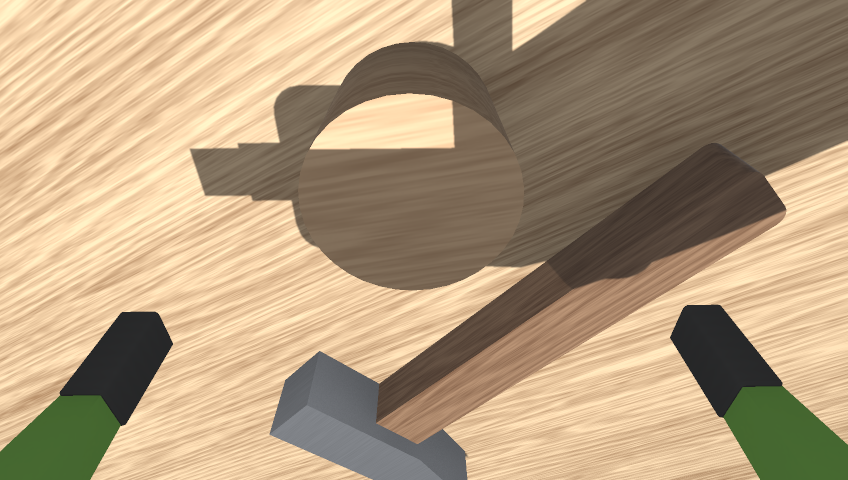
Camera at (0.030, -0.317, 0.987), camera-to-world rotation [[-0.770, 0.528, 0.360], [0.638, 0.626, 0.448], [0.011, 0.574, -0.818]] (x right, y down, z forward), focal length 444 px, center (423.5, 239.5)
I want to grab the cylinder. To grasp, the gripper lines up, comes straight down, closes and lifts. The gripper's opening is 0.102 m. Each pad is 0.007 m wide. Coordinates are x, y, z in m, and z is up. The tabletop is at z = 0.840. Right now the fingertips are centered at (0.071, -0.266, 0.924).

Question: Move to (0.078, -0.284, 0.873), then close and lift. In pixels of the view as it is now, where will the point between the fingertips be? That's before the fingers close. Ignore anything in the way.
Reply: (361, 171)

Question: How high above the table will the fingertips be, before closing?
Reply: 0.033 m

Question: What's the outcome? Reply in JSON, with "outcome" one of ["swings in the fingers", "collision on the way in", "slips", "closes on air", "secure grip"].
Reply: {"outcome": "secure grip"}
